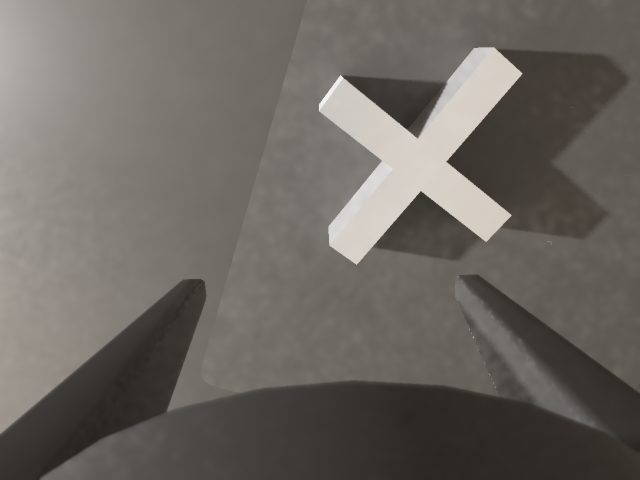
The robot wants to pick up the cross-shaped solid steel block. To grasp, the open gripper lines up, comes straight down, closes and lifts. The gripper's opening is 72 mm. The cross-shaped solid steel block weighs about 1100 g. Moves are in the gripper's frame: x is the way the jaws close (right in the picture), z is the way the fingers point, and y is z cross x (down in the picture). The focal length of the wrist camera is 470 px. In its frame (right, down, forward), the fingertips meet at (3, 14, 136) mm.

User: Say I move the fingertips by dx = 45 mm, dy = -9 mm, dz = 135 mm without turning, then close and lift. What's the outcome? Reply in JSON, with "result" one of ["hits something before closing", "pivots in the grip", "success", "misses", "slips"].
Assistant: {"result": "success"}

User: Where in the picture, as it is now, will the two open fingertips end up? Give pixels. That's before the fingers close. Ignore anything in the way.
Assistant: (341, 157) and (472, 155)

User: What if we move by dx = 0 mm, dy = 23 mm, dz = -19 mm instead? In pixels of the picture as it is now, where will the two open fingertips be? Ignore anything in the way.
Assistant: (198, 398) and (466, 394)

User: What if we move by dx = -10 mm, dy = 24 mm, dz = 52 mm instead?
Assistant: (216, 282) and (392, 279)

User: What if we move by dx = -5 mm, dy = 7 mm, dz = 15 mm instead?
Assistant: (202, 285) and (424, 282)

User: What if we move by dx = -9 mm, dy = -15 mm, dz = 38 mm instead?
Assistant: (198, 201) and (402, 198)

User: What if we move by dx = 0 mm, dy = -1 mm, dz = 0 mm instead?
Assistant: (205, 286) and (455, 282)

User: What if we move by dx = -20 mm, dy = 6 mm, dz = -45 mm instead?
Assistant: (62, 416) and (412, 411)

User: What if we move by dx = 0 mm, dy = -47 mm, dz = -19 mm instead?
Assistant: (162, 136) and (498, 131)
